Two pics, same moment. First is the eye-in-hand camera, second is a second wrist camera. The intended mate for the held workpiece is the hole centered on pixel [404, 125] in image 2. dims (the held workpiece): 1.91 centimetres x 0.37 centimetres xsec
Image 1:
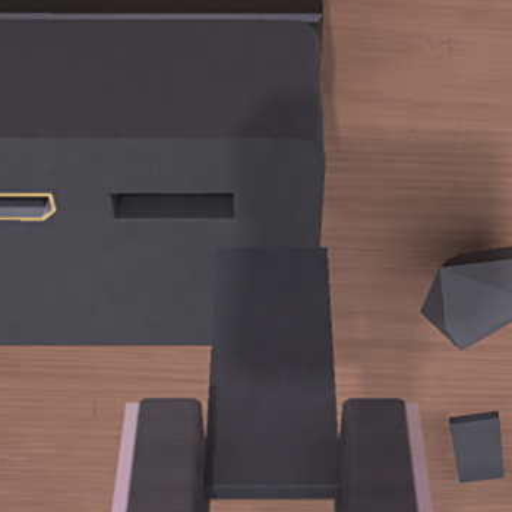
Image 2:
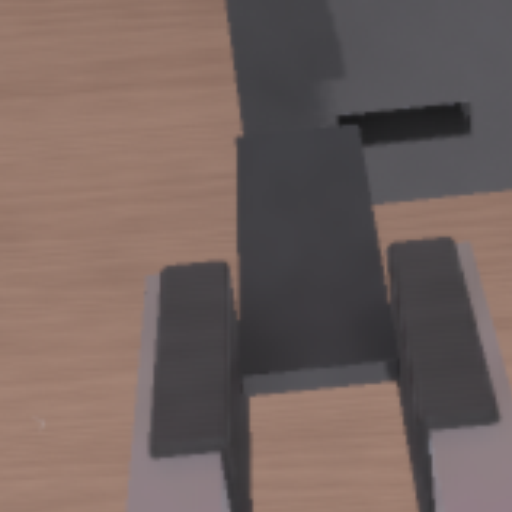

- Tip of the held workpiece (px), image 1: (272, 254)
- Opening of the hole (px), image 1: (173, 207)
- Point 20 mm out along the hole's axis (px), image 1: (164, 292)
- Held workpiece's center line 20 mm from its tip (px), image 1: (272, 340)
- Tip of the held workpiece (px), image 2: (298, 139)
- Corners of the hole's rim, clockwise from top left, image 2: (337, 116), (469, 102), (470, 134), (340, 148)
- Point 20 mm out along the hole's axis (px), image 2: (423, 199)
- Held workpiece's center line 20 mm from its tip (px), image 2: (306, 223)
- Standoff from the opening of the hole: 7.4 mm
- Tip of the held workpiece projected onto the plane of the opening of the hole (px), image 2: (295, 114)
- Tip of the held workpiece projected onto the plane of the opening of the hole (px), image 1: (272, 225)

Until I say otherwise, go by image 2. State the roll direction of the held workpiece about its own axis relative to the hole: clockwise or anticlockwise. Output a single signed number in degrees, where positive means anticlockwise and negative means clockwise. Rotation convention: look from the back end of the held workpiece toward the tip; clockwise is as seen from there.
0.0

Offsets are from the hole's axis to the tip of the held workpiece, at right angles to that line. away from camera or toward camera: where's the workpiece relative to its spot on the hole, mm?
toward camera, 5.4 mm

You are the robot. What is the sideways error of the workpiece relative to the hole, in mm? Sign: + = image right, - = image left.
-17.0 mm

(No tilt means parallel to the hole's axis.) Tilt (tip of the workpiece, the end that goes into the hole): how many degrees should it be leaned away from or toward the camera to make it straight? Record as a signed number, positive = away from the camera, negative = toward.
2.5°

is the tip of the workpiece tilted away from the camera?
no

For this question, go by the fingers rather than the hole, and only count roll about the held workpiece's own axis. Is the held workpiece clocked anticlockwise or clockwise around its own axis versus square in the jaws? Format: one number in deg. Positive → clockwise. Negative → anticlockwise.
0.0

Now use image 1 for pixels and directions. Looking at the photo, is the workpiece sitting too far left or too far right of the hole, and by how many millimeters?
Too far right, 17.7 mm

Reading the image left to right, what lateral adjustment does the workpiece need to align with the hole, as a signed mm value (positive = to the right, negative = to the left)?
-17.7 mm
